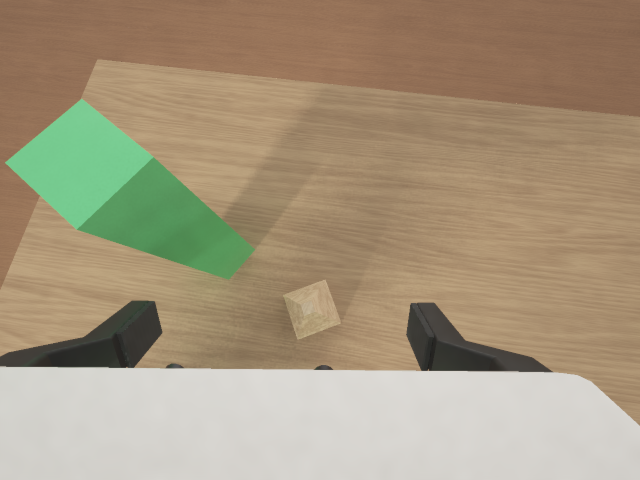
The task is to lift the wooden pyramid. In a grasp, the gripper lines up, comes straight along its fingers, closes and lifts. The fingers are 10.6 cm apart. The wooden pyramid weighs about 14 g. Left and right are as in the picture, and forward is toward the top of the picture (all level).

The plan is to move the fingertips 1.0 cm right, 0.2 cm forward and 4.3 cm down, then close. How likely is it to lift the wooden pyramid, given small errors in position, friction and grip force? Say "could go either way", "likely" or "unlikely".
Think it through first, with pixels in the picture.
Open fingertips: (220, 311) and (403, 313)
Their height above the table: 3.1 cm
Way in: clear.
The fingers overlap it by 1.7 cm from their tips.
Width at the pads: 2.0 cm
Once gripped, the pads press on it about 20° from head-on.
Weight: about 14 g
Center of mass: (310, 308)
The pads can hold that.
Answer: likely

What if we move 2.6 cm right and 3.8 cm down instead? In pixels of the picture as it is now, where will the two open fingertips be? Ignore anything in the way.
(245, 314) and (434, 316)

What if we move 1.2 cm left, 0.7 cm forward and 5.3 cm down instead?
(191, 302) and (361, 303)
